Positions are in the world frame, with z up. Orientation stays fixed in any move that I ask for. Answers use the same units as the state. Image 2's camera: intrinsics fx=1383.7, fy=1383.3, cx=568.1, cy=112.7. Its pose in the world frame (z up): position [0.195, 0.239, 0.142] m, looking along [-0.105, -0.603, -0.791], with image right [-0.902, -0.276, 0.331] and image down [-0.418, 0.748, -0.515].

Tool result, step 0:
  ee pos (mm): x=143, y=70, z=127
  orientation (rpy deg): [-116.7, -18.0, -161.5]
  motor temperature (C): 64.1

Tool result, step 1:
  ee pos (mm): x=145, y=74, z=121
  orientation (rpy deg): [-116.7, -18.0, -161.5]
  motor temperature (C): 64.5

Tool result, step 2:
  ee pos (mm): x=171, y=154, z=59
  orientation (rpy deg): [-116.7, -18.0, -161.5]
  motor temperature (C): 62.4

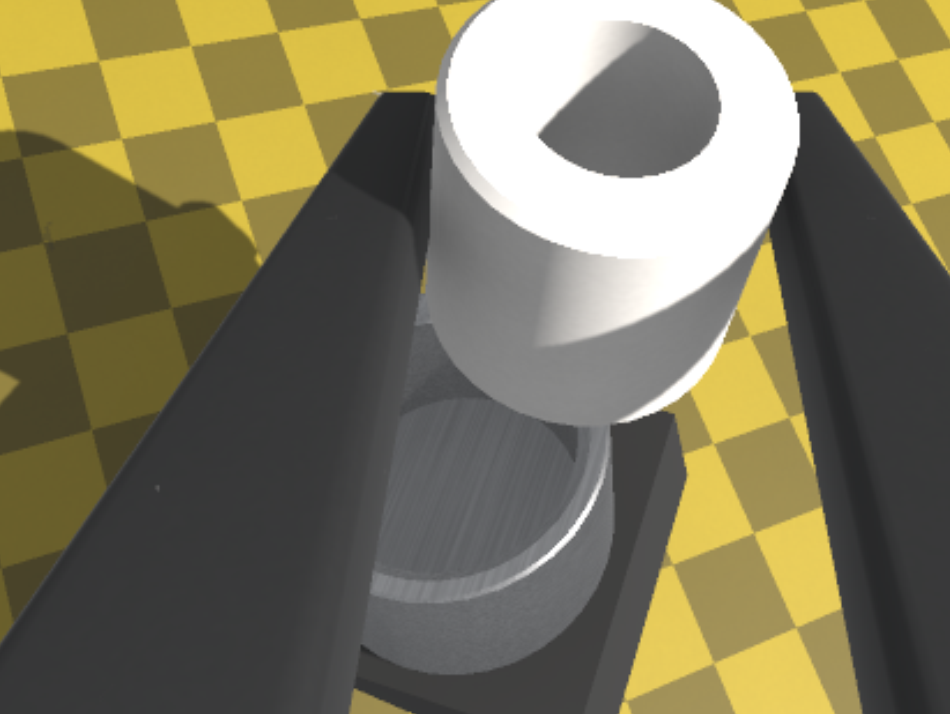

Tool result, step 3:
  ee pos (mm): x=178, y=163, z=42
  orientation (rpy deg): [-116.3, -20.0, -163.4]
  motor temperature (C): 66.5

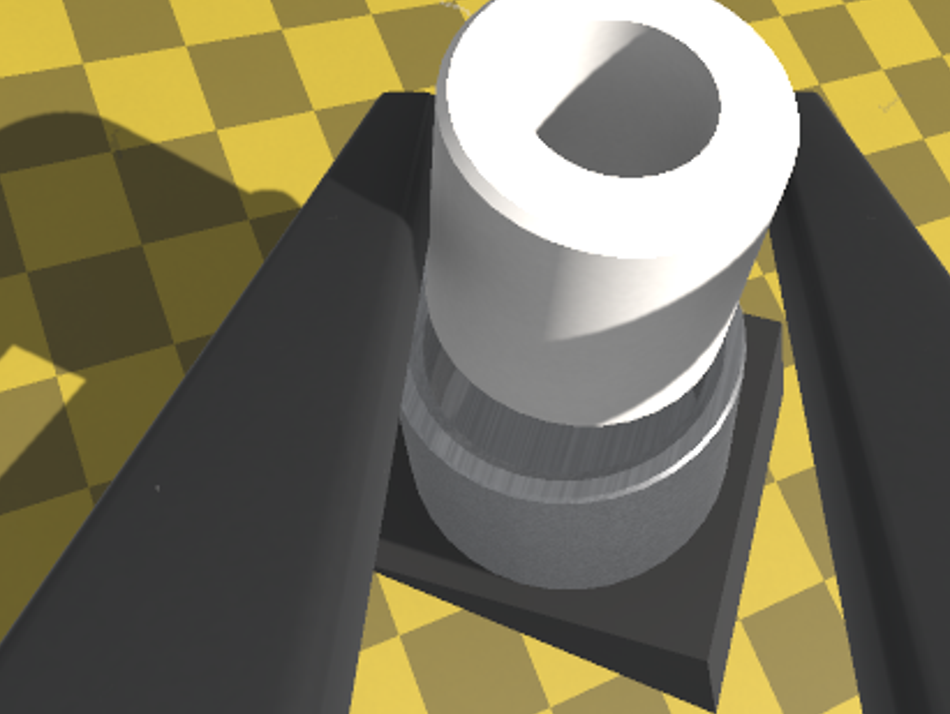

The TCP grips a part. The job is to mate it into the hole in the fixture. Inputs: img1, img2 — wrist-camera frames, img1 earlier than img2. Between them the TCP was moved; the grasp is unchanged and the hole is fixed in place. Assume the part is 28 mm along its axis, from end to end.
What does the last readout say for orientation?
[-116.3, -20.0, -163.4]
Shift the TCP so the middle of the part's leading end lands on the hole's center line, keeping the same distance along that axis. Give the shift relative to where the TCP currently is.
x=2, y=-1, z=-1
